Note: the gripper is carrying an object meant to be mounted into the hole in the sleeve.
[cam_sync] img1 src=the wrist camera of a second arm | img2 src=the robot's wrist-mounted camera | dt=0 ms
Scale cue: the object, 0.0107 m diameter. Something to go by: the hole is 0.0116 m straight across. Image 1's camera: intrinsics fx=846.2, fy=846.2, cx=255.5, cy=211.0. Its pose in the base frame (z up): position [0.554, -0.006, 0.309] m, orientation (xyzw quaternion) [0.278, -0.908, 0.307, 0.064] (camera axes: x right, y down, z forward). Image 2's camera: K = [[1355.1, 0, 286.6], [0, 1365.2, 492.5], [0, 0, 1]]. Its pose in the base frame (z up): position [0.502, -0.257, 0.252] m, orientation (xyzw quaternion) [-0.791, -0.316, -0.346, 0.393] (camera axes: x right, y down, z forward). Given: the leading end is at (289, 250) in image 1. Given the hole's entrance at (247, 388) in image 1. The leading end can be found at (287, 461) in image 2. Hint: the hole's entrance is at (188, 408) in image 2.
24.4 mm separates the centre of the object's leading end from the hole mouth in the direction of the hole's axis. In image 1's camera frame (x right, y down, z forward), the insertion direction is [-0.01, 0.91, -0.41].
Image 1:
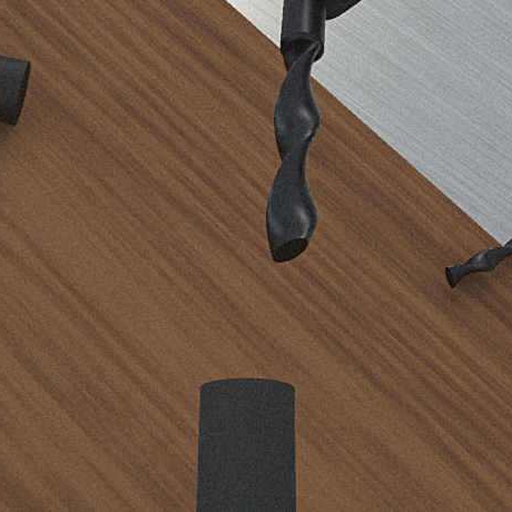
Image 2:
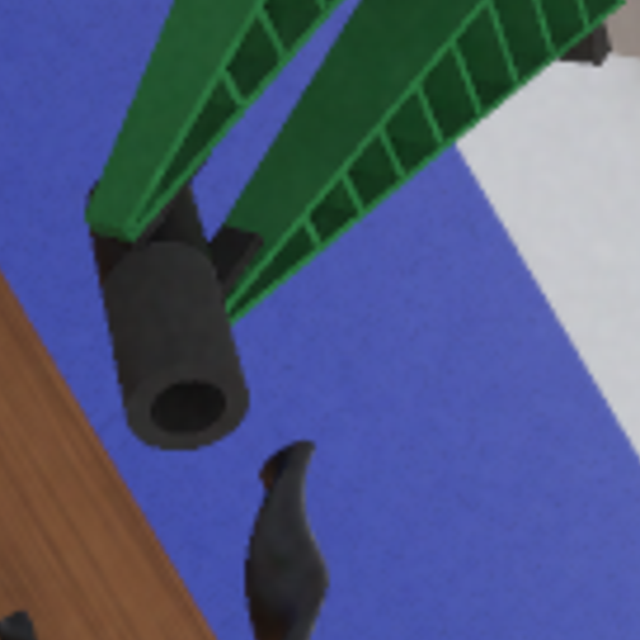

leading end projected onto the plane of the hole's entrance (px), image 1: (291, 372)

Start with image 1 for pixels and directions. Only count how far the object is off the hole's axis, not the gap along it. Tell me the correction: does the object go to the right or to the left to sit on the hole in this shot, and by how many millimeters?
To the left, 8.5 millimeters

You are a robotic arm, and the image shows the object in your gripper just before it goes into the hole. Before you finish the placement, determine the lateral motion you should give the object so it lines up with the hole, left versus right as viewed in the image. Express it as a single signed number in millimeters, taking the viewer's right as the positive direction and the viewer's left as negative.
-8.5 mm

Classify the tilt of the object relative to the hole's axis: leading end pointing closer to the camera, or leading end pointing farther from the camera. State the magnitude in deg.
11.8° closer

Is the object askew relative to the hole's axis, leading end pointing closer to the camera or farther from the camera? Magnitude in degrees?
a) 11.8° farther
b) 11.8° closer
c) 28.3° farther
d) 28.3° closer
b
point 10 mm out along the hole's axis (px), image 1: (247, 340)

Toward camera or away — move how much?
13.7 mm away from the camera.

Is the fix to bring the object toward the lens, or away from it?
Away from the lens, 13.7 mm.
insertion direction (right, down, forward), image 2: [-0.21, -0.75, 0.62]
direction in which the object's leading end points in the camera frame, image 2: [0.00, -0.77, 0.63]

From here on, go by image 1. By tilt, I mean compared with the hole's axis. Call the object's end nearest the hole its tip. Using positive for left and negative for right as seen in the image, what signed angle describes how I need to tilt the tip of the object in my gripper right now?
-3.7°

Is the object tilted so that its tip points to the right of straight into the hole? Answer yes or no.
no
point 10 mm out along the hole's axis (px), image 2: (199, 457)
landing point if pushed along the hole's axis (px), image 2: (250, 336)
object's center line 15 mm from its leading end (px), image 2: (287, 552)
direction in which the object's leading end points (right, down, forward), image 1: [-0.07, 0.81, -0.58]

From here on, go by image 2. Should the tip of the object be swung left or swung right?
It should be swung left.

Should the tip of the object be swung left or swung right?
It should be swung left.
